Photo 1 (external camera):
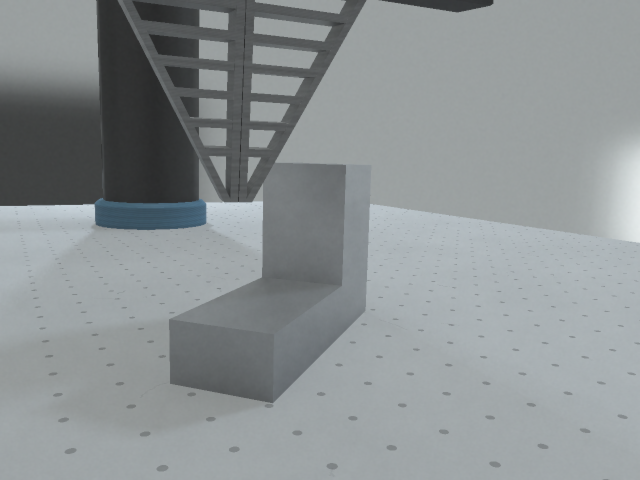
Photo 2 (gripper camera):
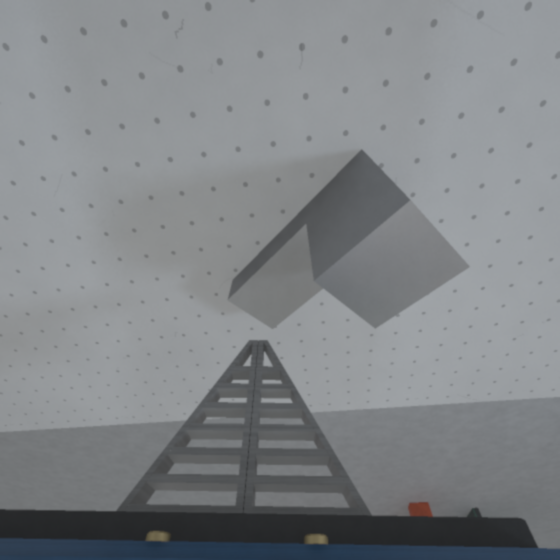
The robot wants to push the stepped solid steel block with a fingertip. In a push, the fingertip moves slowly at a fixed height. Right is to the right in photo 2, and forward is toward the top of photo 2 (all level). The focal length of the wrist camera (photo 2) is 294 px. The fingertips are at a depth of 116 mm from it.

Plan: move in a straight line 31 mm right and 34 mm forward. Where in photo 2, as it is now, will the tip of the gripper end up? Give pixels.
(348, 274)

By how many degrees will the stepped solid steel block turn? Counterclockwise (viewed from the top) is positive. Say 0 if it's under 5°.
0
